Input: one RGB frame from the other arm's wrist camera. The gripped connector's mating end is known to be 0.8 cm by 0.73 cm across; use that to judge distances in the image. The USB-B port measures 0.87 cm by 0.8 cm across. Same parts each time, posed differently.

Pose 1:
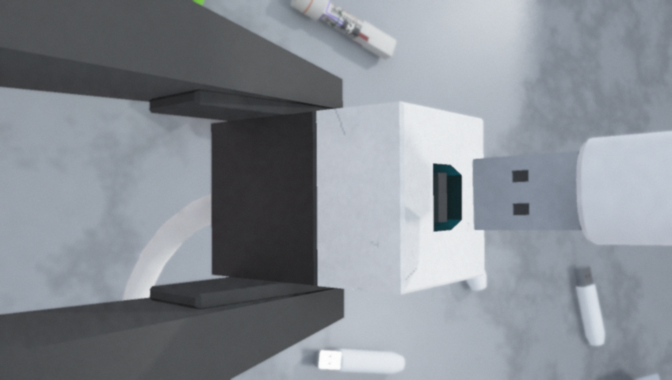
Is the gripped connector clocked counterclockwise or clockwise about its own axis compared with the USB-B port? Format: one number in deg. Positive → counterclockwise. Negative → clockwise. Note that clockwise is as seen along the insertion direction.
-1.6
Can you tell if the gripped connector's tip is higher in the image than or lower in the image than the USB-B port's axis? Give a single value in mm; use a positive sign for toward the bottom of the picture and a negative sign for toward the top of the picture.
-0.2
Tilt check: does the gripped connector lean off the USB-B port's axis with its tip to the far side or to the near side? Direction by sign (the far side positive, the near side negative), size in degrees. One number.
-0.1
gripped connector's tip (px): [485, 195]
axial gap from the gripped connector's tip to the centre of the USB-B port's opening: 7.6 mm

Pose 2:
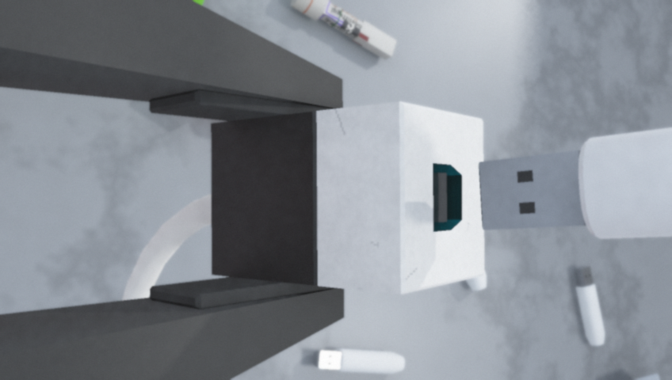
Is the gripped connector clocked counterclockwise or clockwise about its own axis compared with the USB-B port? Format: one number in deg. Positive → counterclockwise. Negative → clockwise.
-1.4
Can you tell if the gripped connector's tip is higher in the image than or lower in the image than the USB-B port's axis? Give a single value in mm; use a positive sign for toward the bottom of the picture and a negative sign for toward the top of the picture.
-0.1
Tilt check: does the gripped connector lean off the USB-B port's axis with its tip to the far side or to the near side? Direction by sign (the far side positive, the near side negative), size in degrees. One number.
0.1
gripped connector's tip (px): [492, 196]
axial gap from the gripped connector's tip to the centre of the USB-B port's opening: 6.8 mm

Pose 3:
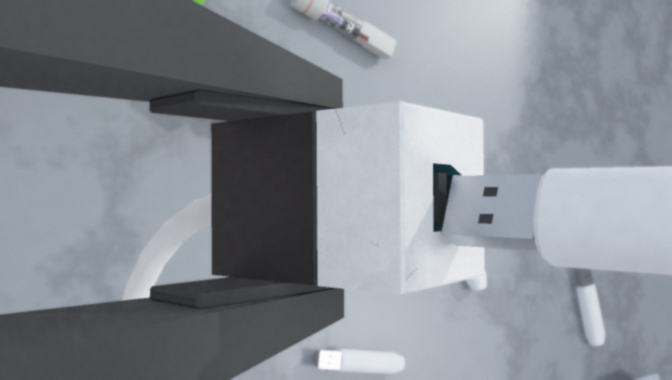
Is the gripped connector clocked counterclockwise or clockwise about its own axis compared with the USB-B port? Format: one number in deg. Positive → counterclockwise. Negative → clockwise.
-22.8
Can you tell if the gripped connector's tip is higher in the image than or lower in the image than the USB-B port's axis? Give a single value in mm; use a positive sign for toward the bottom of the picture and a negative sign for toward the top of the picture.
2.3
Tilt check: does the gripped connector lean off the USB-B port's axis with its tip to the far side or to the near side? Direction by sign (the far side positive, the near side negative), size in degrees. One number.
-1.3
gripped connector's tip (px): [457, 214]
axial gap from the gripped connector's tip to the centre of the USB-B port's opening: 0.8 mm

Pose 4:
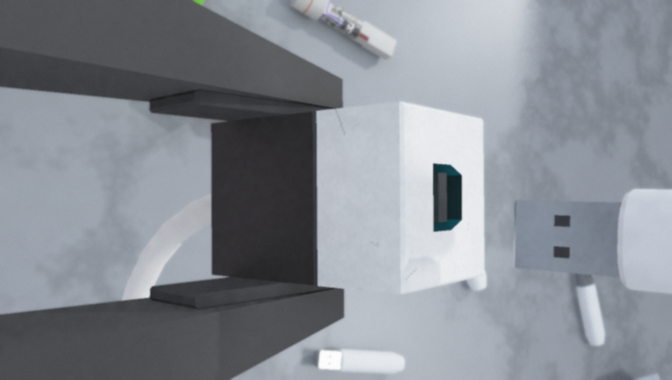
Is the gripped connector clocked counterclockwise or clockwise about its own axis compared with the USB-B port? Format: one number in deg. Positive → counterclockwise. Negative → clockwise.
-1.1
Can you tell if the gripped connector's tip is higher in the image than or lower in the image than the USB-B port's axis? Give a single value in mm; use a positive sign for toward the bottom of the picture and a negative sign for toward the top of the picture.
4.4
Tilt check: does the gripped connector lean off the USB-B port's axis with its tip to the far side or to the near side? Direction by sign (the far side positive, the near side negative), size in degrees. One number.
-0.3
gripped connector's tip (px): [525, 232]
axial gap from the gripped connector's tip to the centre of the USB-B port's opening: 9.6 mm

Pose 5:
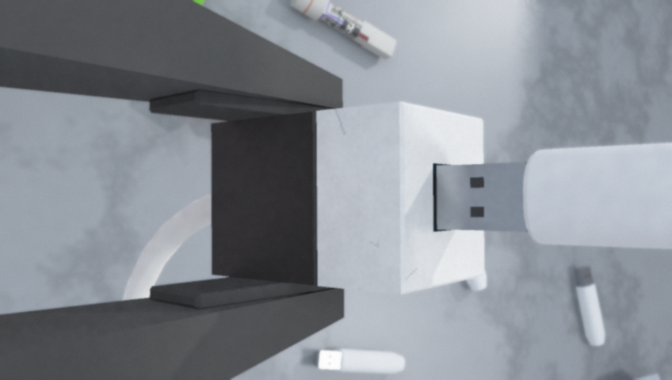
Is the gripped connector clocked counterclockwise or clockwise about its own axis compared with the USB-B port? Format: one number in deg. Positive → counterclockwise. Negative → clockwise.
0.0
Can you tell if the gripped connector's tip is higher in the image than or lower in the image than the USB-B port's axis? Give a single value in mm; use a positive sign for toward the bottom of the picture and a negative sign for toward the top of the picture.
0.0
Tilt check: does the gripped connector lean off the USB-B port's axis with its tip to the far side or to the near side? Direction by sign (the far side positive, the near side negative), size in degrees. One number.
0.0
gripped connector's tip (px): [449, 197]
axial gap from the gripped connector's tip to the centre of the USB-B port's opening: 0.1 mm

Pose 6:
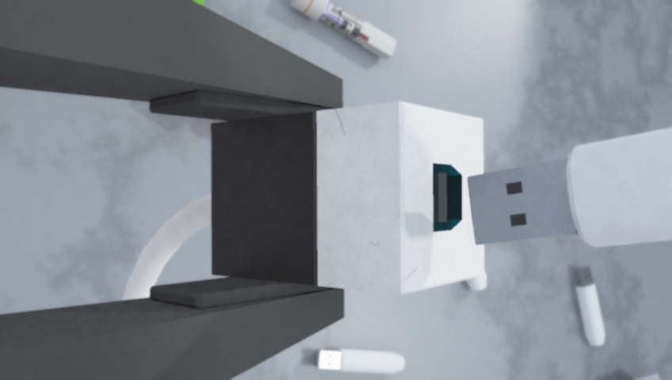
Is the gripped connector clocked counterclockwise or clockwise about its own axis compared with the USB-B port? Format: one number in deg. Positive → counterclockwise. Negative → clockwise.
-2.6
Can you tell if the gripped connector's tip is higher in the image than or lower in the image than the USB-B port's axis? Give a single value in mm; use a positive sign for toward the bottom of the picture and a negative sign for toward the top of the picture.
1.8
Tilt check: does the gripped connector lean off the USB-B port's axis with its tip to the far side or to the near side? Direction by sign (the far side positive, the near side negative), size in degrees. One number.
0.5
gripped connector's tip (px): [483, 211]
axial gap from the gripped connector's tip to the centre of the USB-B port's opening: 6.4 mm

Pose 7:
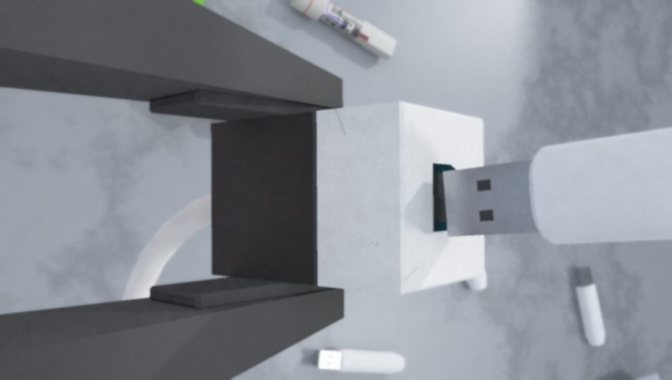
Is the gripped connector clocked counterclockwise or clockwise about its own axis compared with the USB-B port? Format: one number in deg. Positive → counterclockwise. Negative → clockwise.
0.0
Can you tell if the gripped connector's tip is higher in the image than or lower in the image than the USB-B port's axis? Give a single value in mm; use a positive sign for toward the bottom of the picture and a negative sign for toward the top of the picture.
0.8
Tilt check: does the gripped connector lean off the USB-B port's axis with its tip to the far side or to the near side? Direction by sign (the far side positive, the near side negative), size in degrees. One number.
4.9
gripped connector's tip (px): [460, 203]
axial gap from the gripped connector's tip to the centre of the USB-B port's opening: 2.3 mm

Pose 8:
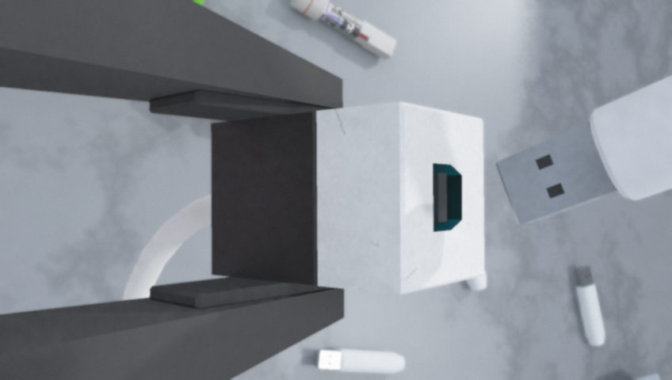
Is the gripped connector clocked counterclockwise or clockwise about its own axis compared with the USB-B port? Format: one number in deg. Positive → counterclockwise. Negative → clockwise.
1.3
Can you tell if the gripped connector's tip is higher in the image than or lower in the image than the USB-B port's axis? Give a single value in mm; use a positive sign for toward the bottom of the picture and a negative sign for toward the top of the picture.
-0.5
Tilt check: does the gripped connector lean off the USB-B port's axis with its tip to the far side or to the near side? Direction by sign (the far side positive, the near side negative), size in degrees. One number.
0.6
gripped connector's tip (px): [518, 193]
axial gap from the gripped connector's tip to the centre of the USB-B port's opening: 8.7 mm
